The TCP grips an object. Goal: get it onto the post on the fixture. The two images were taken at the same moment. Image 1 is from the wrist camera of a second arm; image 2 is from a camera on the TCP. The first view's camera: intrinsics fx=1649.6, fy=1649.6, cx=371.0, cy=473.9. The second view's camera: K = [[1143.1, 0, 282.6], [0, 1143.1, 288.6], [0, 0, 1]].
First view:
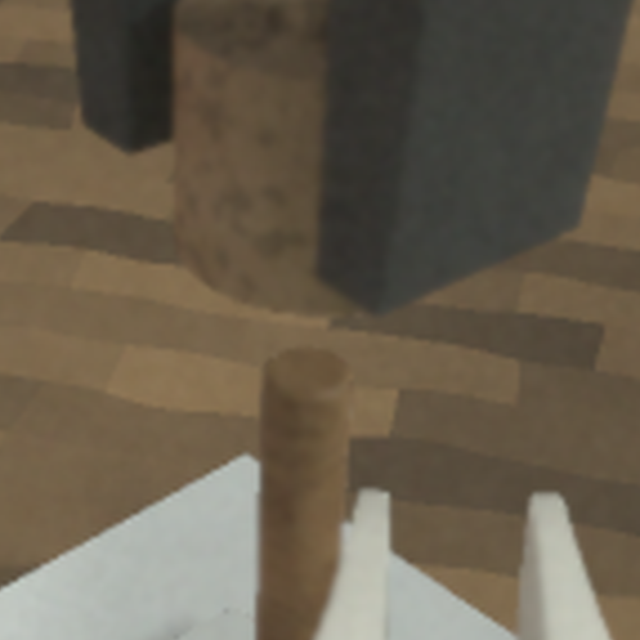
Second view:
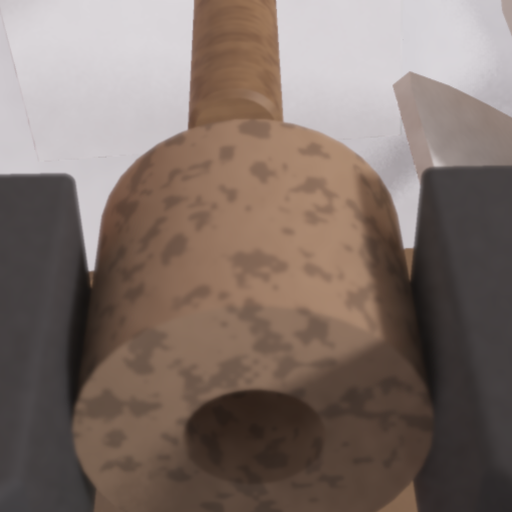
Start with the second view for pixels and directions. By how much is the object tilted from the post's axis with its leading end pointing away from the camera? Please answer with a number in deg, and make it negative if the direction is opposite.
1
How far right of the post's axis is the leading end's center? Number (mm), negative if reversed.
1
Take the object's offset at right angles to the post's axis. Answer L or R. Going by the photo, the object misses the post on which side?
R
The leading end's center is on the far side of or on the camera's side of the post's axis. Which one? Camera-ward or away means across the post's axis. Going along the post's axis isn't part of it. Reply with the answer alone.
Far side
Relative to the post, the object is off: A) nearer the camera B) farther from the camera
B
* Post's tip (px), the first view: (307, 369)
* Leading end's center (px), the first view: (313, 245)
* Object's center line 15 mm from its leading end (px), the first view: (323, 55)
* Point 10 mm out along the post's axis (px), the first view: (311, 261)
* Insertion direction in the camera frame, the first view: [-0.06, 0.78, 0.62]
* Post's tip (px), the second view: (235, 133)
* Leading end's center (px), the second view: (250, 243)
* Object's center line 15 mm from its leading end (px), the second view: (253, 404)
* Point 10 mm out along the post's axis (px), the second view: (236, 215)
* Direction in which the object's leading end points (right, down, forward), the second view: [-0.04, -0.66, 0.75]
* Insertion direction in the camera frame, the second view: [-0.03, -0.67, 0.74]
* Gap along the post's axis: 12 mm
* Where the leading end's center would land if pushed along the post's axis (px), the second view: (248, 141)
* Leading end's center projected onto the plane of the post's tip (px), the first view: (307, 378)
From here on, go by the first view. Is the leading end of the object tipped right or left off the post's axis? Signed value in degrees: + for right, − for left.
-1
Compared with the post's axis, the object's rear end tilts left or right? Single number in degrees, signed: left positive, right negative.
-1
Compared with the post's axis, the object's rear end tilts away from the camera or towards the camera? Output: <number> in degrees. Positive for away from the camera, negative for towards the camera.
0
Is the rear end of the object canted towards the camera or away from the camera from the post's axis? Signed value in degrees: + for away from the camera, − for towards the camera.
0
